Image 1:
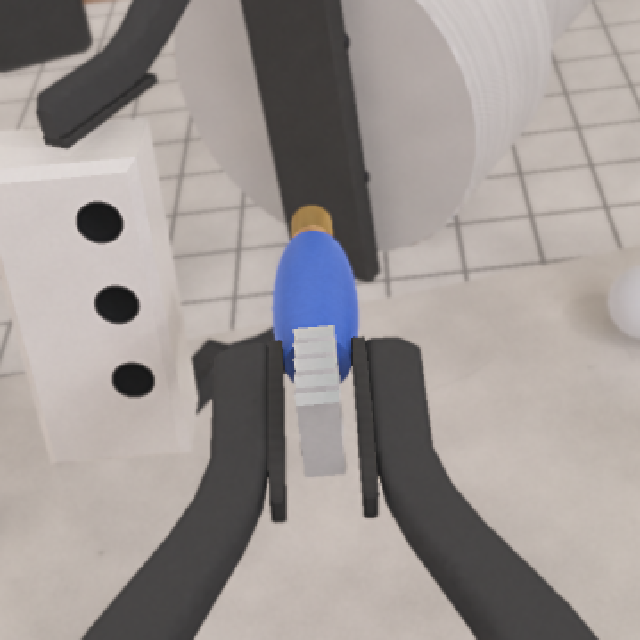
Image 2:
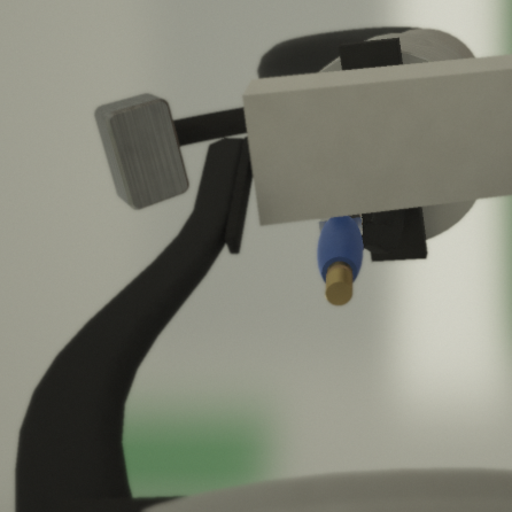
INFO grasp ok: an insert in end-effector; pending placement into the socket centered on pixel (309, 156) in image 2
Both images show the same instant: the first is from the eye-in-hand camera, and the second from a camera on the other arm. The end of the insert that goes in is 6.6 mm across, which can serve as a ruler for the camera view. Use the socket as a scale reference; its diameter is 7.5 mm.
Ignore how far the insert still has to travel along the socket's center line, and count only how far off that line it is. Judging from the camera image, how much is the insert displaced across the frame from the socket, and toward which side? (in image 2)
6.9 mm toward the right
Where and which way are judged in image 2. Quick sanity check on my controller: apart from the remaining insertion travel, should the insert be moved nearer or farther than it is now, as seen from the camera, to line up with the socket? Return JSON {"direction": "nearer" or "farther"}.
{"direction": "nearer"}
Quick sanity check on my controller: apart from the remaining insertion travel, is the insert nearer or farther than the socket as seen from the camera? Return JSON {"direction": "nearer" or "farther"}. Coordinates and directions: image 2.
{"direction": "farther"}
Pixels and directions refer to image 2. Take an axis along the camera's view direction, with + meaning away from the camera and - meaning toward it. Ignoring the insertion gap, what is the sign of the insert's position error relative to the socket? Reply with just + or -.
+
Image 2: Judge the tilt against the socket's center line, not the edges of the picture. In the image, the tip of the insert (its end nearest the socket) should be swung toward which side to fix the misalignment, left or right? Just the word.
right
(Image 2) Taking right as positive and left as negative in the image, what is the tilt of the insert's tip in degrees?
-2°
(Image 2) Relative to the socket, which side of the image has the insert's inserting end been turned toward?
Left
